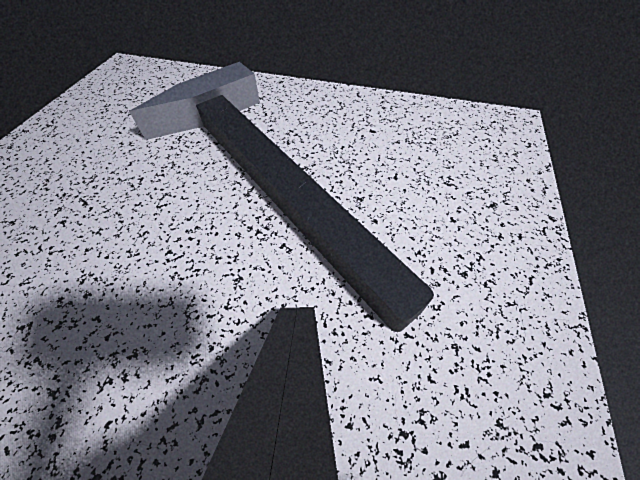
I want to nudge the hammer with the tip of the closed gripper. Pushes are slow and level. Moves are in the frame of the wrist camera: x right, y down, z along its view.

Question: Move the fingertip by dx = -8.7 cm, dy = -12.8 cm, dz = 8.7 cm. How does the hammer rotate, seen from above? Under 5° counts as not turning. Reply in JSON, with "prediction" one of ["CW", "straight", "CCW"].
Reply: {"prediction": "CW"}
